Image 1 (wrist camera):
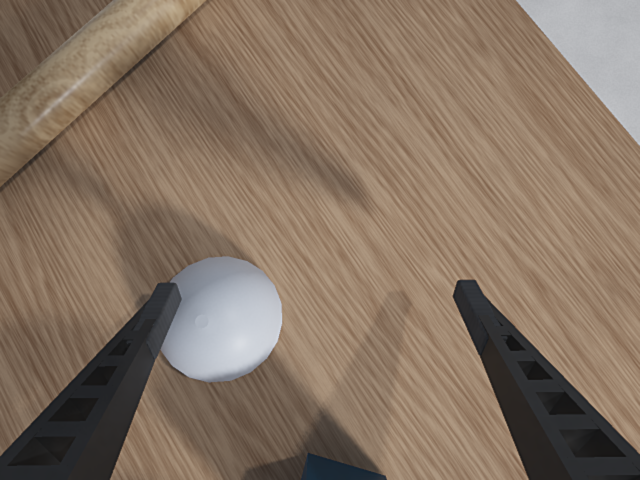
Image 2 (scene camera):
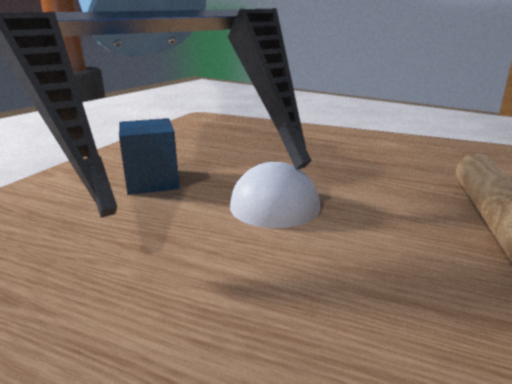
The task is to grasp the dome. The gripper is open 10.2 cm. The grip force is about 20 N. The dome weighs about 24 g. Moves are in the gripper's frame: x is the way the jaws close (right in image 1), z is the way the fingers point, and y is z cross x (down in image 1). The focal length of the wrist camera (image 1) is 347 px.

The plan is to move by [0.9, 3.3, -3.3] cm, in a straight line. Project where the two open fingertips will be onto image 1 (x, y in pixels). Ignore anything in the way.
[199, 427] and [490, 423]

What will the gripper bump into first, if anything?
The dome

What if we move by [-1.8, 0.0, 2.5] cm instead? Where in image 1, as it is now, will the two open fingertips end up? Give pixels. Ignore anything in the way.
[156, 249] and [393, 247]

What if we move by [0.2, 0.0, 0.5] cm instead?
[190, 281] and [455, 278]

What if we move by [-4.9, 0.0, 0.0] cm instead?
[47, 292] and [323, 289]
